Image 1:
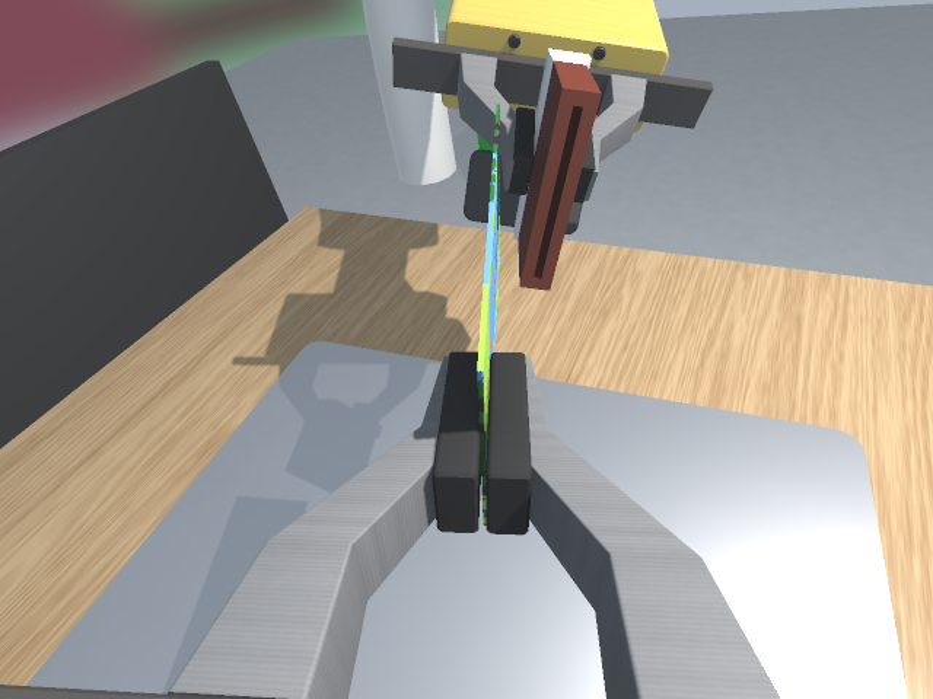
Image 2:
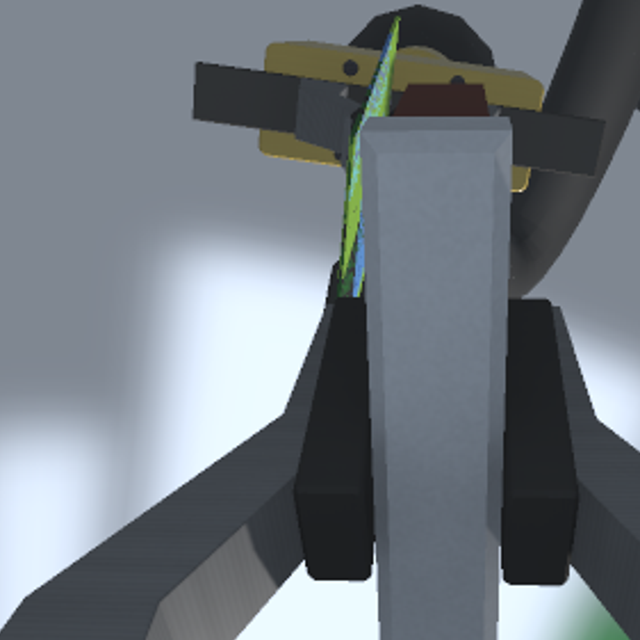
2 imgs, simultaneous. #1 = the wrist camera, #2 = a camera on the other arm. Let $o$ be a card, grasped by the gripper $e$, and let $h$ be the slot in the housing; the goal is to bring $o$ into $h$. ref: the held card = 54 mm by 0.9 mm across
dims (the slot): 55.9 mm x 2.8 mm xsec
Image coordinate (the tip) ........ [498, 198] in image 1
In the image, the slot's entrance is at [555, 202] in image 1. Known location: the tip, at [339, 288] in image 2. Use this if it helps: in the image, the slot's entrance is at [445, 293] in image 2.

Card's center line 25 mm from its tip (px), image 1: [495, 252]
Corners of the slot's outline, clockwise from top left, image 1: [573, 105], [583, 107], [541, 279], [533, 278]
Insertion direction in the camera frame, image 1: [0.06, -0.64, 0.76]
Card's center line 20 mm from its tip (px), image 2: [354, 235]
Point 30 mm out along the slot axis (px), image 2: [449, 235]
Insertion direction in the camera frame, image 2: [-0.05, 0.36, -0.93]
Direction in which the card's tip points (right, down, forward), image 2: [-0.05, 0.50, -0.86]
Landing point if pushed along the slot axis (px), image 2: [331, 309]
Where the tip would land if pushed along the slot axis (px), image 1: [498, 185]
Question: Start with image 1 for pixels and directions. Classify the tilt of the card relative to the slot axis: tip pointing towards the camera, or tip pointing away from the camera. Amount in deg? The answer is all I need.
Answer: Towards, 8.7°
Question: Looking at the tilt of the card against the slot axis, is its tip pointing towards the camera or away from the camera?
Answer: Towards
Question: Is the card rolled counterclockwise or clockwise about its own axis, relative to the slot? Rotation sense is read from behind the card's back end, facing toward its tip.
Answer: Counterclockwise
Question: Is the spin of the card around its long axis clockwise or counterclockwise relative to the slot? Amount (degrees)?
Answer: Counterclockwise, 8.3°
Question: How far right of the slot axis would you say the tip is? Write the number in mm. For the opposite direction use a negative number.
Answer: -17
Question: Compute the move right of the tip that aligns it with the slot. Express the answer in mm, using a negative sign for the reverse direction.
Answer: +17
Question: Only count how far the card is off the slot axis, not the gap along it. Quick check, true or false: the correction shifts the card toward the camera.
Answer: False
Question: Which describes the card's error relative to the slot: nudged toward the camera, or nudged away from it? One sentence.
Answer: It's nudged toward the camera.
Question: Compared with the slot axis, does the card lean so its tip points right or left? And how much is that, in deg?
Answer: Right, 1.7°
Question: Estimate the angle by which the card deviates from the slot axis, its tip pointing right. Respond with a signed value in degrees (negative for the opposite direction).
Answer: +1.7
